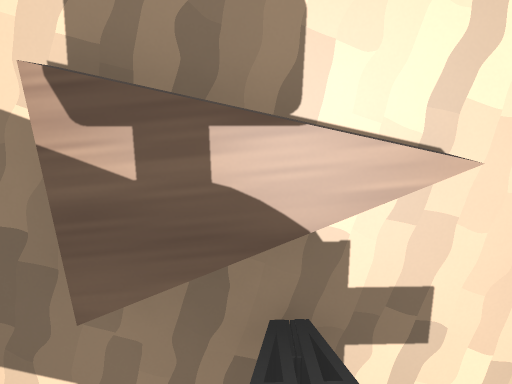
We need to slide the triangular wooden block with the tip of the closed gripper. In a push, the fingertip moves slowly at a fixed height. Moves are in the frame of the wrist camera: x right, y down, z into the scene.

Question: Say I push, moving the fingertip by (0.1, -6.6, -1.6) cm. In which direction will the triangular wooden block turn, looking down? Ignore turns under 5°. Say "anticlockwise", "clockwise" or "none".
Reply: anticlockwise

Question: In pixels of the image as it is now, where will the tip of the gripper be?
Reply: (301, 75)

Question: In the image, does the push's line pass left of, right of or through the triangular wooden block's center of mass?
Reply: Right of it
